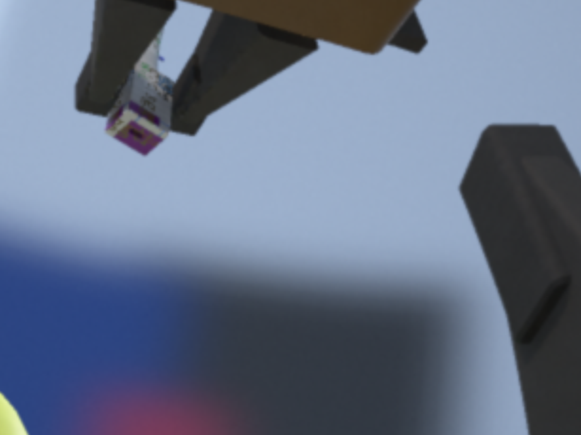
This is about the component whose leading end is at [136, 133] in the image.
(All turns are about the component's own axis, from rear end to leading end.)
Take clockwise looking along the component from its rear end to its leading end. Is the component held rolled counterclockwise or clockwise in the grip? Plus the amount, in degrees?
15° counterclockwise
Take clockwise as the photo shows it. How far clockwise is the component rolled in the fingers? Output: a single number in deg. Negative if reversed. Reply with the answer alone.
15
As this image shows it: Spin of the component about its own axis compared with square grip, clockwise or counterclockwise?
clockwise
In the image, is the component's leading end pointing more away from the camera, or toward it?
toward
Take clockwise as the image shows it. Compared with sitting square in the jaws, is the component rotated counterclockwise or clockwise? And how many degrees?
15° clockwise
